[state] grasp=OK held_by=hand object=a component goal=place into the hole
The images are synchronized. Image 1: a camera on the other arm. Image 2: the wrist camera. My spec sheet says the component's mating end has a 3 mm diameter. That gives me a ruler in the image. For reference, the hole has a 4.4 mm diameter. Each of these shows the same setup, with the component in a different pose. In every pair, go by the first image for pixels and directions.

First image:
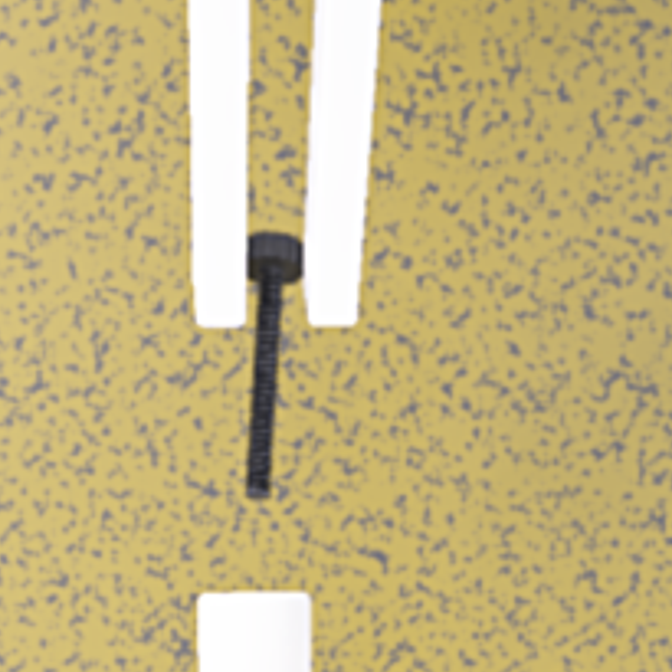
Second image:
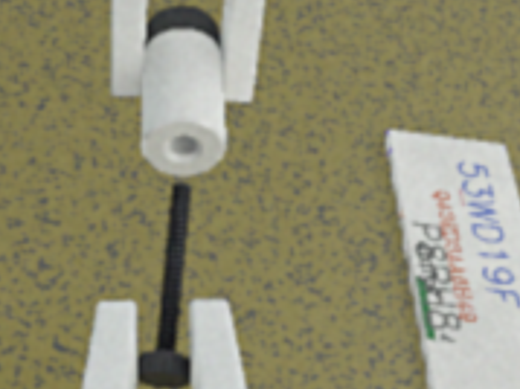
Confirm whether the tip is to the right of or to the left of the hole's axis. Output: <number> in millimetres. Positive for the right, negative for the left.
+0.5

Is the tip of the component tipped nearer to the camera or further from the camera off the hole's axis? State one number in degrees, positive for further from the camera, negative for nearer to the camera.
-14

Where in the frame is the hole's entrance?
(254, 594)

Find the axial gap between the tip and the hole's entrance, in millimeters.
10.3 mm

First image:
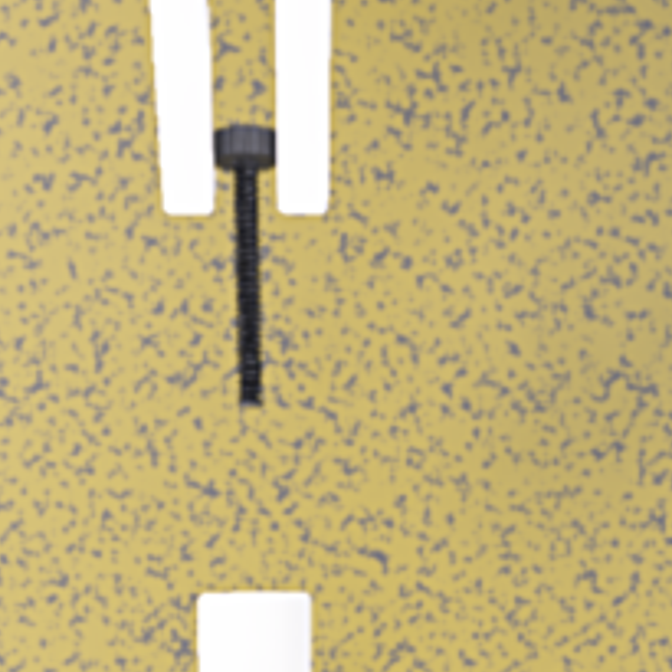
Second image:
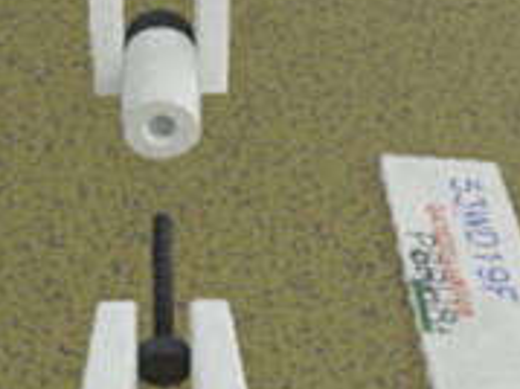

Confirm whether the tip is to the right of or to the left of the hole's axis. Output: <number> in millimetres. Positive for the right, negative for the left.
0.0

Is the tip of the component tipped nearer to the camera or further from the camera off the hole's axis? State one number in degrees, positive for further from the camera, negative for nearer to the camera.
0

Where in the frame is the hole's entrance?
(254, 594)

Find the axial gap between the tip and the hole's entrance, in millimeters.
20.0 mm

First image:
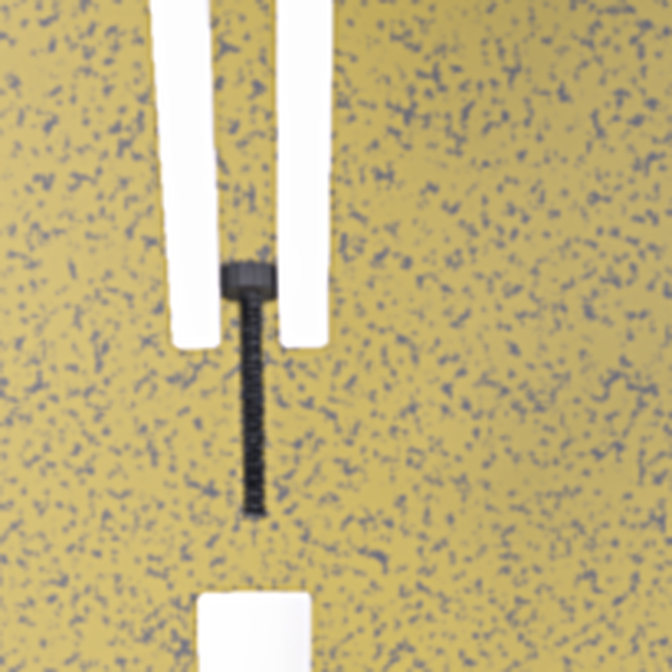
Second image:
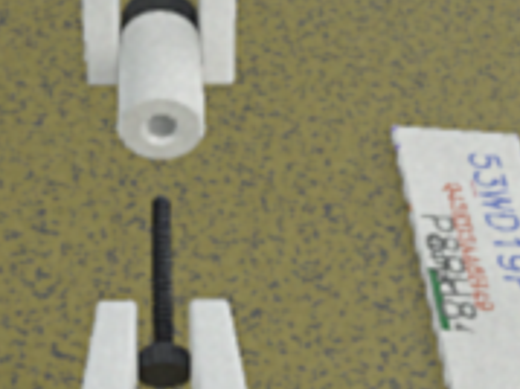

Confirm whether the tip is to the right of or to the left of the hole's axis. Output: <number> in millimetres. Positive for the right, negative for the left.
+0.2

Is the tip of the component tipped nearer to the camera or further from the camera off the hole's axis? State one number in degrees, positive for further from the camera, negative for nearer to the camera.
-5

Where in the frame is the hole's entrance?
(254, 594)

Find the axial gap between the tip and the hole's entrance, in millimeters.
8.4 mm

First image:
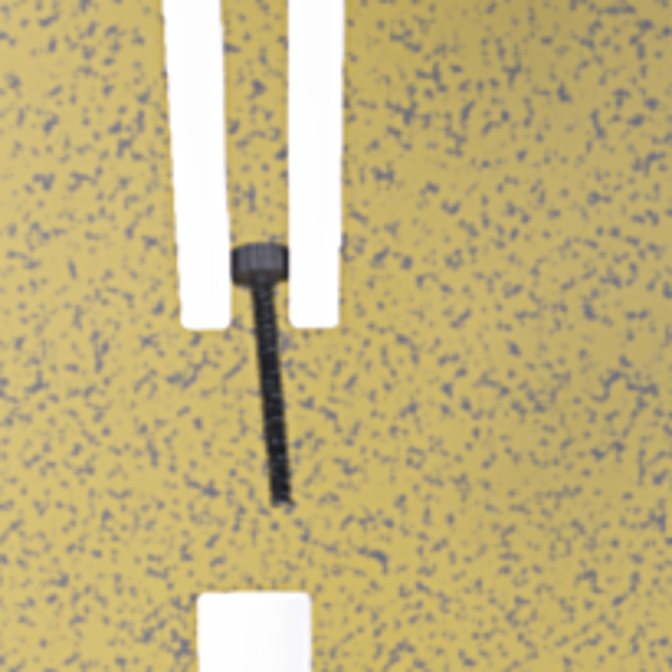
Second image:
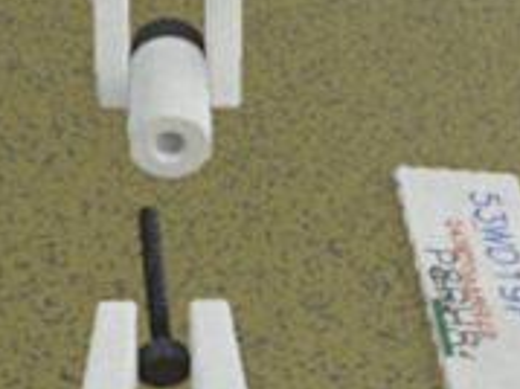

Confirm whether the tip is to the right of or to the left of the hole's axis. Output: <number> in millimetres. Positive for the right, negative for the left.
+3.2

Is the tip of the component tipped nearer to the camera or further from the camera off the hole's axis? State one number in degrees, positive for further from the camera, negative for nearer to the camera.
-4

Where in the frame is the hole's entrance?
(254, 594)

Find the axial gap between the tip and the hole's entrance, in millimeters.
9.7 mm

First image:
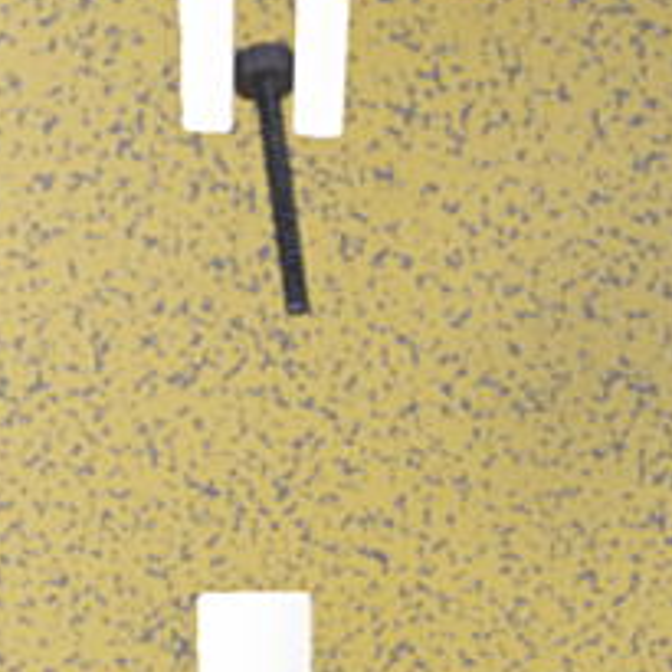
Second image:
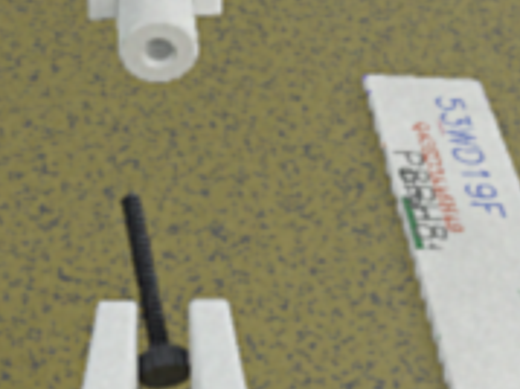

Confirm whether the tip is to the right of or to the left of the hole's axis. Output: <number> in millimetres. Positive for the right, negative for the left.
+5.3

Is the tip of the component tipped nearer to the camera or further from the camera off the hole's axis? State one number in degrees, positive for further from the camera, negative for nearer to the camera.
-10

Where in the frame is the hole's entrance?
(254, 594)

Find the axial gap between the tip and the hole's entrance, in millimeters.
30.0 mm
